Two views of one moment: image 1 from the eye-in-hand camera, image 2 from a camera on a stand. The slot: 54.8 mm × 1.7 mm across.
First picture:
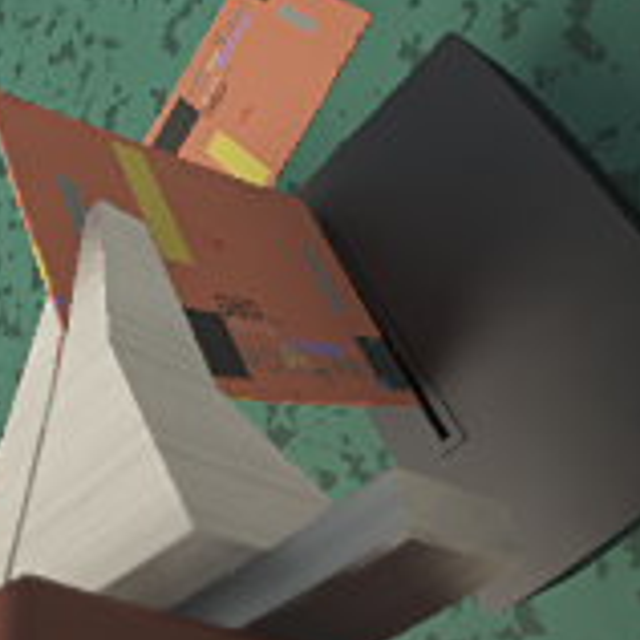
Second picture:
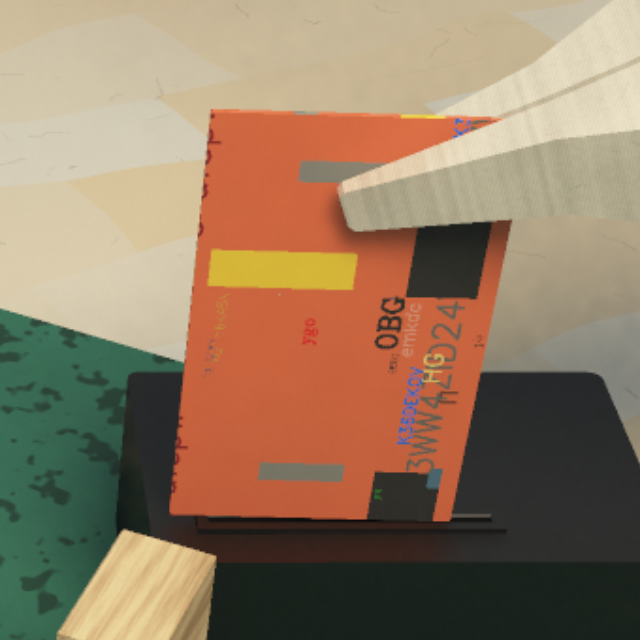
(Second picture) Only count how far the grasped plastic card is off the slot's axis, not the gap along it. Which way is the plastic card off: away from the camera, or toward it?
toward

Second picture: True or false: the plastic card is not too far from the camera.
True

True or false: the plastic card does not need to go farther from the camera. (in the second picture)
False

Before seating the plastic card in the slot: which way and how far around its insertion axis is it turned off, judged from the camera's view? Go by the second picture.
clockwise 3°

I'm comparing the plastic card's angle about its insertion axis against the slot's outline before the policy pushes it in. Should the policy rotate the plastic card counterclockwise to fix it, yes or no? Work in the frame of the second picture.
Yes.

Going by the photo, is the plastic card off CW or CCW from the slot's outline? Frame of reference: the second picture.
It's off 3° CW.

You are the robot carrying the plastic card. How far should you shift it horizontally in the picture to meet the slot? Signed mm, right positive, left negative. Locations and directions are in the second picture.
+7.8 mm
